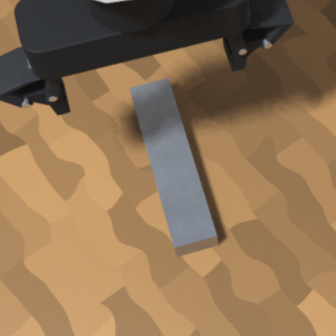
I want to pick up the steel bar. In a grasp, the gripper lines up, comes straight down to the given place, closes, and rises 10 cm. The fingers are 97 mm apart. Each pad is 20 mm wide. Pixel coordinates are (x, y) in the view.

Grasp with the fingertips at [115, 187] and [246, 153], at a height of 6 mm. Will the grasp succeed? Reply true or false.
true
